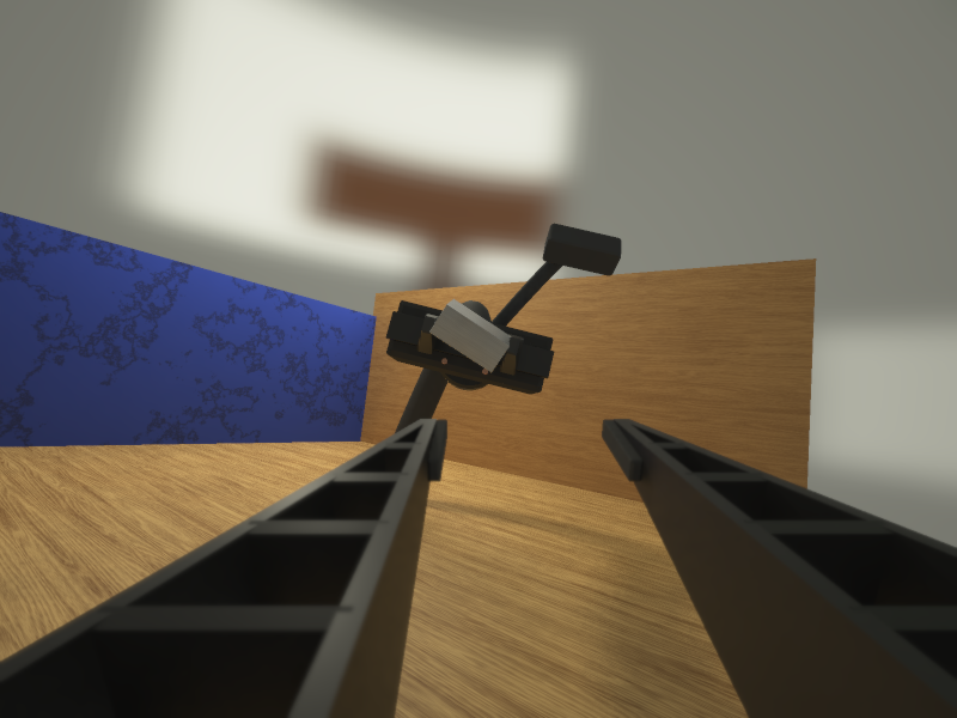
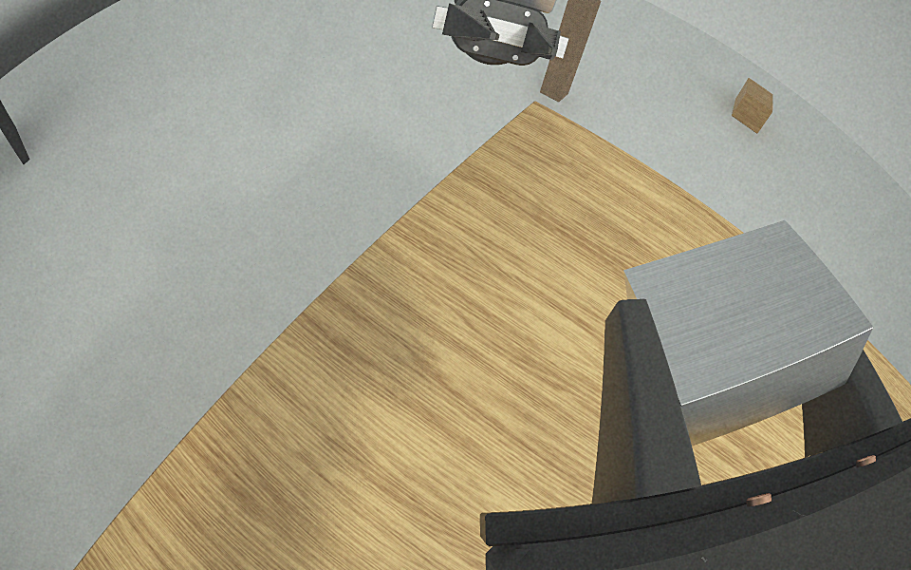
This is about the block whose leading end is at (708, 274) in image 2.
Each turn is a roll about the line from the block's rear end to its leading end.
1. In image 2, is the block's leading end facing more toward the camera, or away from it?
Away
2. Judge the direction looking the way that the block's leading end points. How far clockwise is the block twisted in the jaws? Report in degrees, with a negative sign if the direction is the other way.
-20
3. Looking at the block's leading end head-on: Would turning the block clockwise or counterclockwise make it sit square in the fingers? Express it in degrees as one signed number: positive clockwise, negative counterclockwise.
-20
